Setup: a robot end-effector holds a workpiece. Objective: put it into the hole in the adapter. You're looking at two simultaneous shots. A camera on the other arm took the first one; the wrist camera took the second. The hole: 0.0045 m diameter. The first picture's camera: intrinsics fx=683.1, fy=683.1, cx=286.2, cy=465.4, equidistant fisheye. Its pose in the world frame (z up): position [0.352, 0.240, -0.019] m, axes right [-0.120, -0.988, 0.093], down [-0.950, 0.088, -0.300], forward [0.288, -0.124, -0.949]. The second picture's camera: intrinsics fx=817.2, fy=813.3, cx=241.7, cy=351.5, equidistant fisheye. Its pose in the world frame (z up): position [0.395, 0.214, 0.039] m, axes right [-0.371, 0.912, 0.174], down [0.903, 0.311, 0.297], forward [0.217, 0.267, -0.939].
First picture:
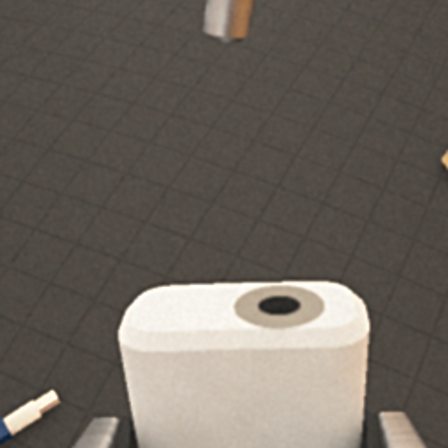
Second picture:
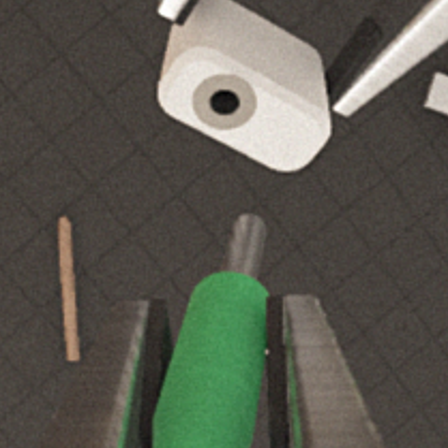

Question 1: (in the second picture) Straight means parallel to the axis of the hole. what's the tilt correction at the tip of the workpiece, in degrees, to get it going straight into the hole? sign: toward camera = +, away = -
+10.7°
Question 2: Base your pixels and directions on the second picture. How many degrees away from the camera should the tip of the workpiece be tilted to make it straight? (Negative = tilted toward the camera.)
-10.7°
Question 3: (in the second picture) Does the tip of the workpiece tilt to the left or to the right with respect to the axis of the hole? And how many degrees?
6.0° right
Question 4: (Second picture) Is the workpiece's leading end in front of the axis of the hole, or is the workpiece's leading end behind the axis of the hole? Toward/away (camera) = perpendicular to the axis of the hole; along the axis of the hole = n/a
behind
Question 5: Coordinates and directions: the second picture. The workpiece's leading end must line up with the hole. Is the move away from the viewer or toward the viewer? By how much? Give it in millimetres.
1.4 mm toward
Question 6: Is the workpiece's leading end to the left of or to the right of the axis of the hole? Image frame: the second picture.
right
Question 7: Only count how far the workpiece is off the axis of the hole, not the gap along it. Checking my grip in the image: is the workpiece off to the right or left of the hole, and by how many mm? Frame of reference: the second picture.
Right, 4.0 mm
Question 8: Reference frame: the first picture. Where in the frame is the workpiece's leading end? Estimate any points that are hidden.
[225, 38]
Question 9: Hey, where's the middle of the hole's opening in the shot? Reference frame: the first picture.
[279, 305]
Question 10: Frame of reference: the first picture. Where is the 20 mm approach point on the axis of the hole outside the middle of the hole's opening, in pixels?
[275, 116]
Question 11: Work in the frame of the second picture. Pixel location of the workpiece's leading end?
[249, 226]
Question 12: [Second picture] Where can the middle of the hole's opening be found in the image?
[224, 102]
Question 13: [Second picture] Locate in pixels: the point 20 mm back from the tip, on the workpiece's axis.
[228, 318]
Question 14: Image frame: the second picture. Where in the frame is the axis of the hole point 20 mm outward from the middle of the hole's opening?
[218, 179]
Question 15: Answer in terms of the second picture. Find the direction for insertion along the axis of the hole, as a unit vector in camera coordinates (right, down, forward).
[0.02, -0.73, 0.68]
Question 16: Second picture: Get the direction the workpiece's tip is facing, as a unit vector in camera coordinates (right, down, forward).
[0.11, -0.58, 0.81]
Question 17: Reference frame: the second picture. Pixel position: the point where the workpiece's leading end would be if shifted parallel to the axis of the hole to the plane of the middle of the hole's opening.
[251, 111]
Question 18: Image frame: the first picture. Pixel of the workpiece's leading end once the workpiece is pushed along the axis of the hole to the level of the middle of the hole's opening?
[238, 310]
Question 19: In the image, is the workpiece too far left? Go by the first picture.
Yes
